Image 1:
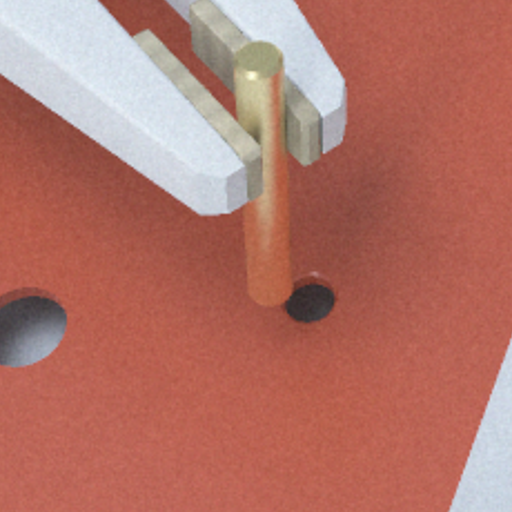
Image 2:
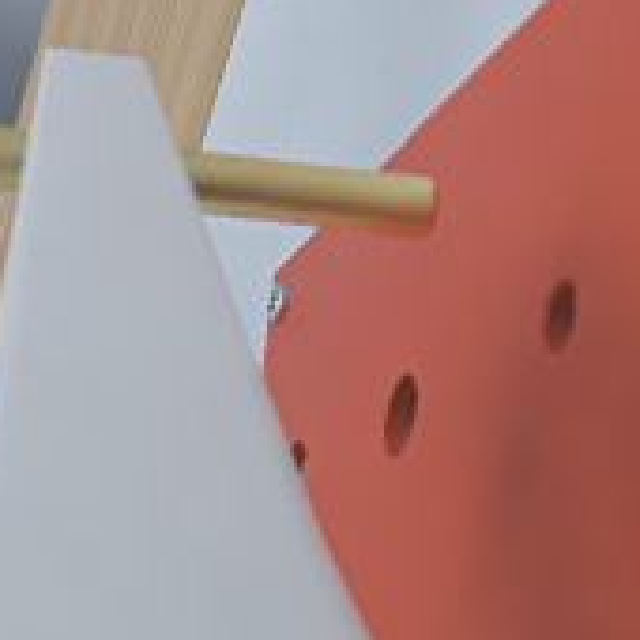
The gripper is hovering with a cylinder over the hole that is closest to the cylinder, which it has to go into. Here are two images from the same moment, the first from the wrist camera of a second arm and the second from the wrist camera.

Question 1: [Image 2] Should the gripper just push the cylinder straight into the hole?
No. Tilt the cylinder's tail end 7 degrees toward the top of the picture and 3 degrees nearer to the camera, pivoting on its tip. Move the cylinder 4.9 mm toward the bottom of the picture. Then slide it straight in.

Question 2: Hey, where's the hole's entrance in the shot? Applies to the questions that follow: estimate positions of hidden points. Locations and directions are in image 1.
x=309, y=297

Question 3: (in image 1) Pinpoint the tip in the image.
x=270, y=289

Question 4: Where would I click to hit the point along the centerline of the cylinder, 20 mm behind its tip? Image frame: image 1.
x=263, y=157

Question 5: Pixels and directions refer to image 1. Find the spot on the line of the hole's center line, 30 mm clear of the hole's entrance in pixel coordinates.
x=267, y=130

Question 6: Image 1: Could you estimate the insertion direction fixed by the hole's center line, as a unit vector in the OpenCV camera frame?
[0.01, 0.63, 0.77]

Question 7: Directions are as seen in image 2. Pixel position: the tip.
x=430, y=209

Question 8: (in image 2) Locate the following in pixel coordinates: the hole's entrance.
x=556, y=317

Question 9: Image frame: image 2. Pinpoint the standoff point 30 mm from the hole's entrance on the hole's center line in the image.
x=119, y=213

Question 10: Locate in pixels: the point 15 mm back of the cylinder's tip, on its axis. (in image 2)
x=202, y=182

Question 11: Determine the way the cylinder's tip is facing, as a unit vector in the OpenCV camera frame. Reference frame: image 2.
[0.99, 0.12, 0.04]

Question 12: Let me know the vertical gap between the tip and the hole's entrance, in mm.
10.2

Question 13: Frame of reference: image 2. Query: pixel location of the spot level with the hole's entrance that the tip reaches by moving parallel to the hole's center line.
x=577, y=244

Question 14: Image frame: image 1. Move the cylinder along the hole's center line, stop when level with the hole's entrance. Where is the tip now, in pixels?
x=285, y=341

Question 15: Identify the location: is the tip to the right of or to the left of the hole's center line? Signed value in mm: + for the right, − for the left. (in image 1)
-3.2

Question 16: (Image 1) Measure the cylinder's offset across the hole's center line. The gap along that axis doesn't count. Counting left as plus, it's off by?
3.2 mm
